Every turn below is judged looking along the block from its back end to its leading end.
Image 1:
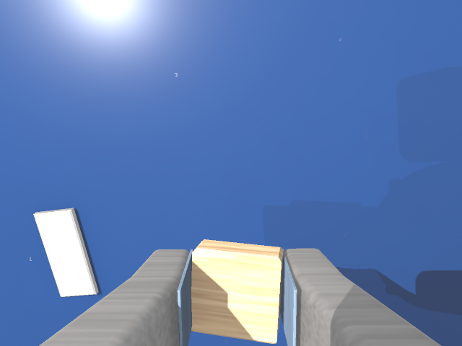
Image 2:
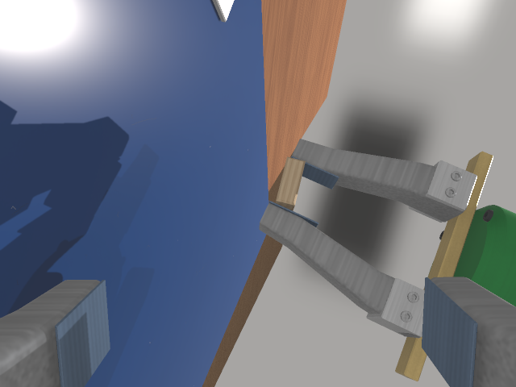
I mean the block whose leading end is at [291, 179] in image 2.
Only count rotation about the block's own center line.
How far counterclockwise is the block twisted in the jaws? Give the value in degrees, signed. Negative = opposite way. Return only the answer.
-11
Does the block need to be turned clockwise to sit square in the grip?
no
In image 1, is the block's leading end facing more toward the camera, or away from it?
away
